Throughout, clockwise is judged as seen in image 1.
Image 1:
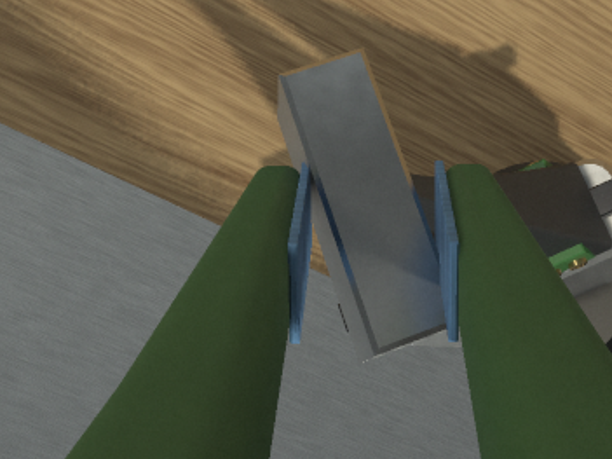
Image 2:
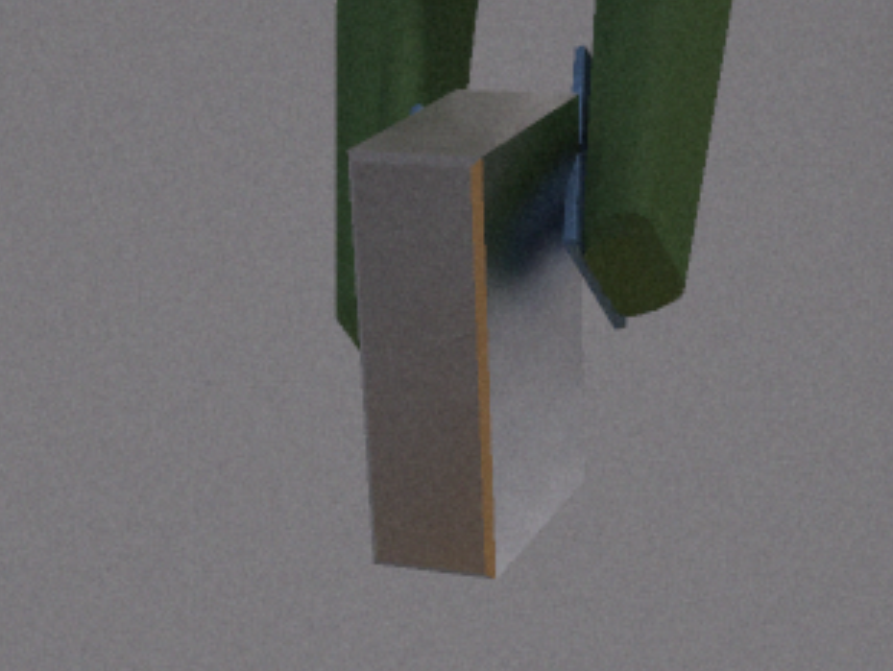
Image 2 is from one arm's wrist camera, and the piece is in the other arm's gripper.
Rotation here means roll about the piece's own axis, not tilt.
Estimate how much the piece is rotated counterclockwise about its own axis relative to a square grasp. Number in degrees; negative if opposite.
+19
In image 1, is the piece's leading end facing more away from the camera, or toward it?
Away
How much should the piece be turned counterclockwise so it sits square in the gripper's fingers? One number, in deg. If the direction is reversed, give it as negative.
-19
